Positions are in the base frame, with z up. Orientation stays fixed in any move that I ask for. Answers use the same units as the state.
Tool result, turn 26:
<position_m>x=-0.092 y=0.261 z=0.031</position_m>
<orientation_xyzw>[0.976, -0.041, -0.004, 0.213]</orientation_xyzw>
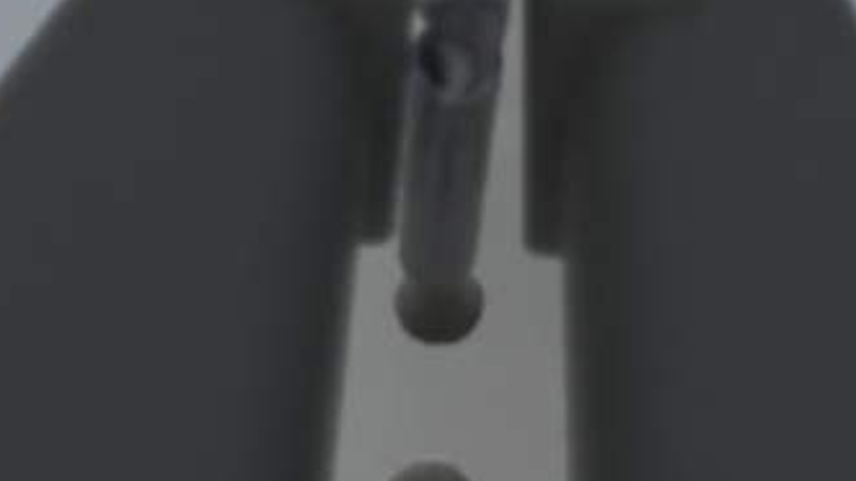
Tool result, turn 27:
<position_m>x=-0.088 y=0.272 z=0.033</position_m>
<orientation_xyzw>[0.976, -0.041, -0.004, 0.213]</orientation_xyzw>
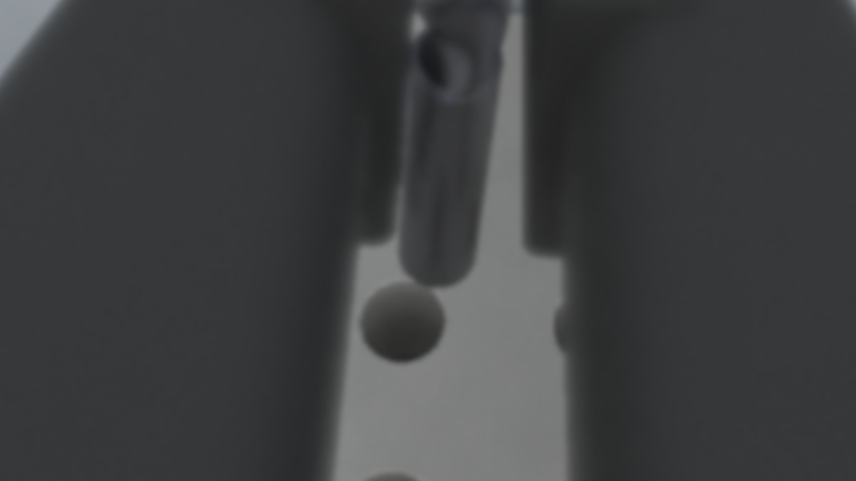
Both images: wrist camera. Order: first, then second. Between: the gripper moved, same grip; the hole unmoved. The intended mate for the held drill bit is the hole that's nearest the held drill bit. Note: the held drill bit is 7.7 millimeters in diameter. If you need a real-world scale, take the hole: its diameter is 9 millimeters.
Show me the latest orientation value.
[0.976, -0.041, -0.004, 0.213]
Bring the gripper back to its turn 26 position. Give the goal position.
x=-0.092 y=0.261 z=0.031
